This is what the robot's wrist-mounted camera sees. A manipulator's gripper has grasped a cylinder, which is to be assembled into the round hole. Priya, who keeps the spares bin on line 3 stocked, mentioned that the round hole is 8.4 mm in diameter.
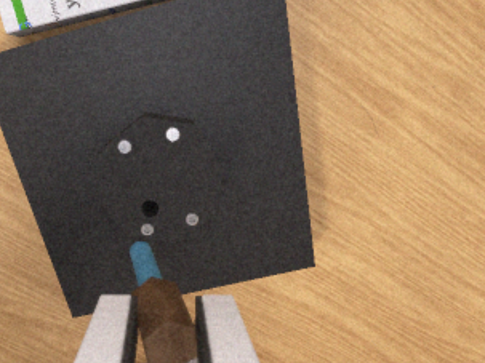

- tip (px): [140, 251]
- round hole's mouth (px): [150, 208]
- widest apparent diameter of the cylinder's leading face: 21 px
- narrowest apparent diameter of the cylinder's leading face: 19 px
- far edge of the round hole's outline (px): [148, 217]
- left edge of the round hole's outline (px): [141, 207]
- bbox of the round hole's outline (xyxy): [141, 200, 158, 217]
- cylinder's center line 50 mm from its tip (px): [164, 324]
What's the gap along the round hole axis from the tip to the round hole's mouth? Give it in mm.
Can't tell exactly from this far: about 41 to 64 mm. A closer look would settle it.
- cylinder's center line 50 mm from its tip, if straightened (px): [130, 319]
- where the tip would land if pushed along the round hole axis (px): [146, 211]
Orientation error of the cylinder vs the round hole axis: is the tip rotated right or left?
left
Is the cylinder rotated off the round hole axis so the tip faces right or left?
left
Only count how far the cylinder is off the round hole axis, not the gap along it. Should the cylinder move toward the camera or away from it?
toward
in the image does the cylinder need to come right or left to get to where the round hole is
right
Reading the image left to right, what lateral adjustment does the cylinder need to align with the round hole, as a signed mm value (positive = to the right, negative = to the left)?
+1.6 mm
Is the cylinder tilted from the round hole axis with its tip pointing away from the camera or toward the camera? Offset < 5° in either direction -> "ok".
ok
